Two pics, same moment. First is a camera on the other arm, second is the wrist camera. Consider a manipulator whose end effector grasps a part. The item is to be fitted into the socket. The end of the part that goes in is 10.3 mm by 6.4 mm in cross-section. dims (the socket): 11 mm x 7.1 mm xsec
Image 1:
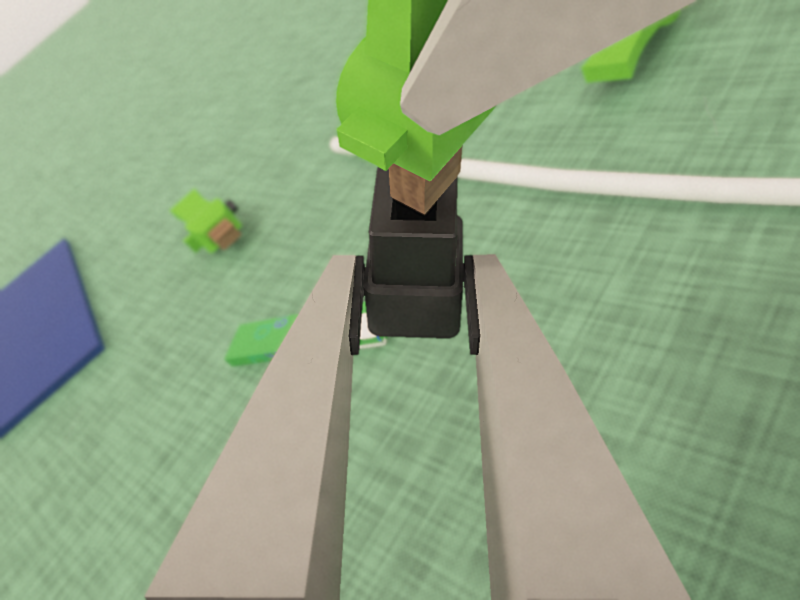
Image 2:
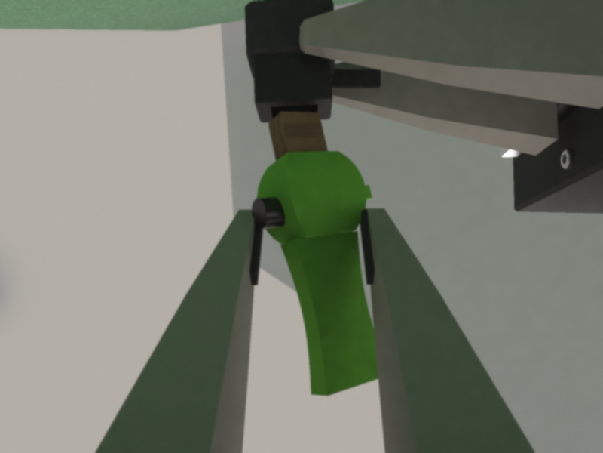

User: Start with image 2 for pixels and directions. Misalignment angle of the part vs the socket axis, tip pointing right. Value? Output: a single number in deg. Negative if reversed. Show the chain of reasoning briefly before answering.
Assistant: Tip at (293, 117)
50 mm back along its center line: (340, 333)
If it were straight, that would be at (303, 337)
The difference has a component of 36.7 px right
At about 4.6 px/mm, that's 36.7 / 4.6 = 8.0 mm
Its rear end leans asin(8.0 / 50) = 9° that way, so its tip points left
Answer: -9
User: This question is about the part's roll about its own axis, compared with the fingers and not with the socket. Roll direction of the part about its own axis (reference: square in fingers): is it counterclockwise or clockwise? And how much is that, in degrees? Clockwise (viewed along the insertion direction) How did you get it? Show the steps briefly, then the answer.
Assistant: Across its tip, its midline runs from (275, 117) to (311, 117)
Square in the fingers, that would run from (272, 121) to (314, 113)
So it's rolled about 32° clockwise
Answer: 32 degrees clockwise
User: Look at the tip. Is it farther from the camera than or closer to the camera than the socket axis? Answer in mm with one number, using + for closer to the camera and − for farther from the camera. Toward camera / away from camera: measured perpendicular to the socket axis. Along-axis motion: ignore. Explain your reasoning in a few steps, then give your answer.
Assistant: Image 2: tip at (293, 117), socket at (294, 111)
Image 1: tip at (426, 185), socket at (414, 197)
Let g be the gap along the axis, d the offset away from image 2's camera, and s the offset to the right in image 2
s ≈ -0.3 mm
In image 2 it looks 1.4 mm out along the axis: 0.93 g + 0.36 d = 1.4
In image 1 it looks 1.8 mm across the axis (right is positive): -1.0 d - 0.07 s = 1.8
Solving: g = 2.2 mm, d = -1.8 mm
Answer: 1.8
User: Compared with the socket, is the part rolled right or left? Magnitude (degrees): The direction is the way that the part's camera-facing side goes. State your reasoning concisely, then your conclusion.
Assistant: Across its tip, its midline runs from (275, 117) to (311, 117)
Matched to the socket, that would run from (272, 121) to (314, 113)
So it's rolled about 32° right
Answer: 32 degrees right
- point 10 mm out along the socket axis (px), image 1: (414, 145)
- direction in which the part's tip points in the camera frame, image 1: [0.03, 0.53, 0.84]
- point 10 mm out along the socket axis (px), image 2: (296, 152)
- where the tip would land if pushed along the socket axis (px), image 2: (293, 108)
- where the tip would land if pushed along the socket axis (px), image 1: (426, 196)
